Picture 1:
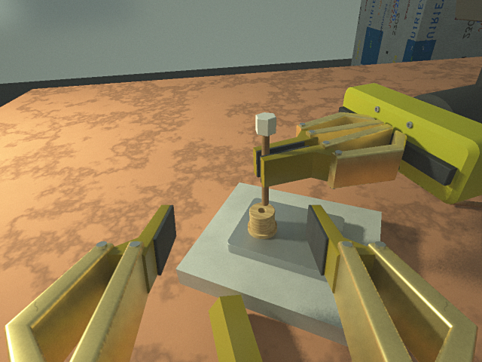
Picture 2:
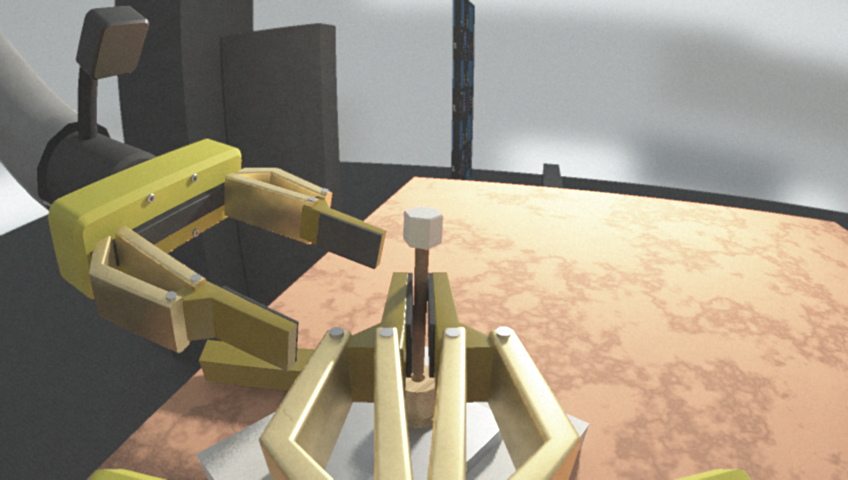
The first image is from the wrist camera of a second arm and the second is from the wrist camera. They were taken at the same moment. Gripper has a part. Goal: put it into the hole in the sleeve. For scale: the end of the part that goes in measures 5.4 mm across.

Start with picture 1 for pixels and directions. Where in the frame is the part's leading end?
[265, 203]

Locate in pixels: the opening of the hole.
[262, 210]

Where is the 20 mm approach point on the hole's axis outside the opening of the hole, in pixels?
[261, 190]

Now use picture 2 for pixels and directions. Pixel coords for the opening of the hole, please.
[417, 377]

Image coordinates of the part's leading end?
[417, 371]

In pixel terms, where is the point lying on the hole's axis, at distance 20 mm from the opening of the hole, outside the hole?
[417, 341]

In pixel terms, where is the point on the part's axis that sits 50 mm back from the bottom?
[421, 268]

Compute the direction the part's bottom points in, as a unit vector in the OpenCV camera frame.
[-0.03, 0.92, 0.39]

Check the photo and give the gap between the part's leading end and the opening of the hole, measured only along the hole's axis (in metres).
0.0058 m

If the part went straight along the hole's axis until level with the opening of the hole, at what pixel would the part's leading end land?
[417, 381]

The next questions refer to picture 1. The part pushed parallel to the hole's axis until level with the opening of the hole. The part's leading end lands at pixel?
[265, 209]

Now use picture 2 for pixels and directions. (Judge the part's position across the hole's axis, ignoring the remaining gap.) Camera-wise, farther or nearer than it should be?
Nearer

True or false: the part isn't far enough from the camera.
True

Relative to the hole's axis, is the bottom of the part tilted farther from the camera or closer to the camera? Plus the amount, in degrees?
farther, 1 degree

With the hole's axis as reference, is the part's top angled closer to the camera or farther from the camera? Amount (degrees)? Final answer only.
closer, 1 degree

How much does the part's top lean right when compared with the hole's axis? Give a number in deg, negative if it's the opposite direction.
2

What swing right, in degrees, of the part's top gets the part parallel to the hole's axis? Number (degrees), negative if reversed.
-2

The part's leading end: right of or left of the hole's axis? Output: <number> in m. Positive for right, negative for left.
0.0001
